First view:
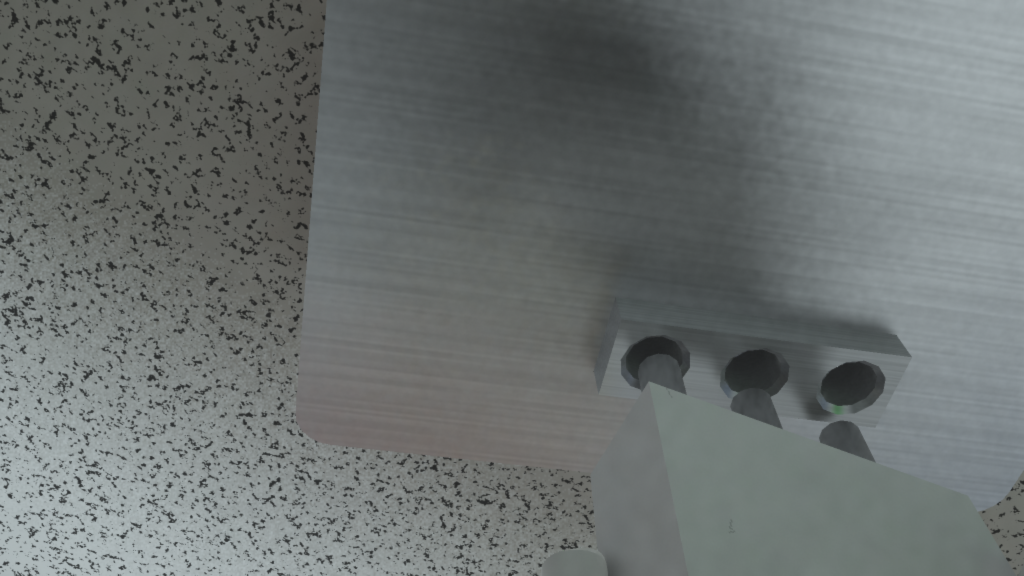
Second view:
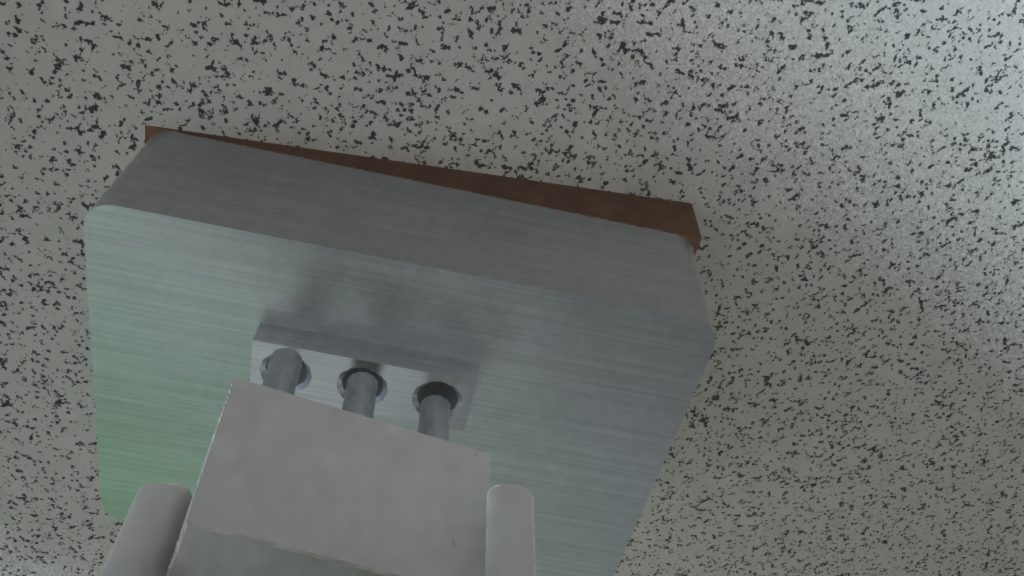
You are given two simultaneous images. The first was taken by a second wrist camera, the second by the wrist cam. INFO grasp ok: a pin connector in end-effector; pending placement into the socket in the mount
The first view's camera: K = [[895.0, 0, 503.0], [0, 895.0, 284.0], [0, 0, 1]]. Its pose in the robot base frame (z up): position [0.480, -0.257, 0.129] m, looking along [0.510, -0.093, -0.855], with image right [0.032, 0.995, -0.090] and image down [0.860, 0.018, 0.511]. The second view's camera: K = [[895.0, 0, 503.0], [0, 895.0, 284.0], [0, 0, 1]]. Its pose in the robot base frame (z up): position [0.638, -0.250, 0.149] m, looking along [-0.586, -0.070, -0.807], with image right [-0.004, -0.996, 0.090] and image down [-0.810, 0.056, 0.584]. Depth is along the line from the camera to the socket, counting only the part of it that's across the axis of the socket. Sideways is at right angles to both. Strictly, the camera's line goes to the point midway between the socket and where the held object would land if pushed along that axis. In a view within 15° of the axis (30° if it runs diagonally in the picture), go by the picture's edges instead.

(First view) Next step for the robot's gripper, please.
Tilt the pin connector's back end 2 degrees to the right and 3 degrees further from the camera, pivoting on its leading end. Twist it 12 degrees anticlockwise, as seen from its back end. Shift the pin connector 1.6 mm to the right and 2.0 mm nearer to the camera. Then push it straight in.
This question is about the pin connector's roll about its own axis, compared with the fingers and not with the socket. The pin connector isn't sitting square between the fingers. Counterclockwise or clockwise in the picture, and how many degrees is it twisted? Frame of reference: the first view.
Clockwise, 24°
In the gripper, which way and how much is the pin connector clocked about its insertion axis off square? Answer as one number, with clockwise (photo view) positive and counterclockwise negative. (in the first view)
24°
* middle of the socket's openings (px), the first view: [754, 376]
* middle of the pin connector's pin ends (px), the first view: [751, 404]
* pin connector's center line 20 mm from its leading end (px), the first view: [796, 533]
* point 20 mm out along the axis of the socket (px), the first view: [811, 503]
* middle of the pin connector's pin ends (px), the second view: [362, 383]
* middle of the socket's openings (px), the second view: [361, 387]
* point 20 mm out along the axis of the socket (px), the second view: [337, 481]
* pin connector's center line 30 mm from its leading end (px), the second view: [336, 543]
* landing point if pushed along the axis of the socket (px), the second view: [364, 374]
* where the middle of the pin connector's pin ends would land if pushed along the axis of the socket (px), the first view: [746, 393]
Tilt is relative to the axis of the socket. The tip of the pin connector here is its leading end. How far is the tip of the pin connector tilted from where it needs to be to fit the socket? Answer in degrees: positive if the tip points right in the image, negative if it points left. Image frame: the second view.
-3°
